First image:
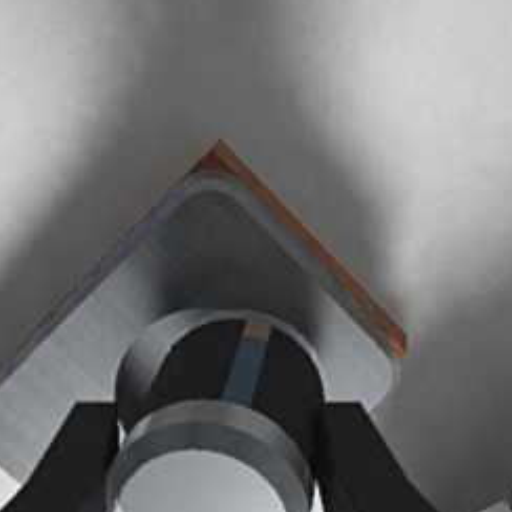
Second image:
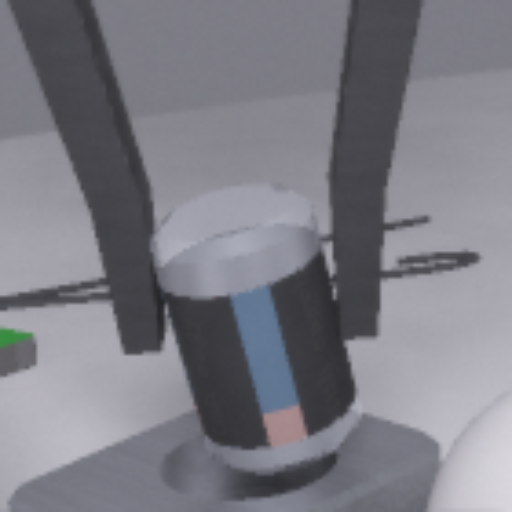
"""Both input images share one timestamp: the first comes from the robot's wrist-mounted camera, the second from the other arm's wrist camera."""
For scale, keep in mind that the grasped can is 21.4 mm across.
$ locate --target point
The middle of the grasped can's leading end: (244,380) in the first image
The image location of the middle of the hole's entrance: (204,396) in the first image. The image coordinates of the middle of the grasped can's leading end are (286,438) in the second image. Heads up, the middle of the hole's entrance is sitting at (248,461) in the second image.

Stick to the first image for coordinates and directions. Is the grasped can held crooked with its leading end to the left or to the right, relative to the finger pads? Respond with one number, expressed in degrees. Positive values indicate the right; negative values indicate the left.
+8.7
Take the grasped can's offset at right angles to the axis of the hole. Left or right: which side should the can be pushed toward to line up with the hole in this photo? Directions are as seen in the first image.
left
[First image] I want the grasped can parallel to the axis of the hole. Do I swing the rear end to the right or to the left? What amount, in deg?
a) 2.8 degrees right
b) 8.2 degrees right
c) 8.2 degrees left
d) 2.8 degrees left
b
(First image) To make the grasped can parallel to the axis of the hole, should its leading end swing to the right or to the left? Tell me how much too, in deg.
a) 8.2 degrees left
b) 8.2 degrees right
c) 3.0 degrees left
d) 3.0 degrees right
a
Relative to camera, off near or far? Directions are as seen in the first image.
Near
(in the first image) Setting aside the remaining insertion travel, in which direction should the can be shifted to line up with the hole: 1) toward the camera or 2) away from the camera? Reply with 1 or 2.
2
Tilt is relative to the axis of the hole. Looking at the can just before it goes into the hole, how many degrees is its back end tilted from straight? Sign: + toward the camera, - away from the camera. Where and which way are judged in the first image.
-6.3°
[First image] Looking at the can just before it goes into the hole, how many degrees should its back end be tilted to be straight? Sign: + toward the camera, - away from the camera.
+6.3°
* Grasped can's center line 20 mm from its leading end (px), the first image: (222,456)
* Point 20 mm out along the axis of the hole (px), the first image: (200,457)
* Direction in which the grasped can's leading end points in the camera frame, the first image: [0.15, -0.44, 0.88]
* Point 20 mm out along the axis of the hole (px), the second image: (233,320)
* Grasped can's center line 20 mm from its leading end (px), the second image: (252,307)
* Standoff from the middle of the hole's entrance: 2 mm
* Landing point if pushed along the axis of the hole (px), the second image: (287,449)
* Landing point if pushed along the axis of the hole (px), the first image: (244,375)
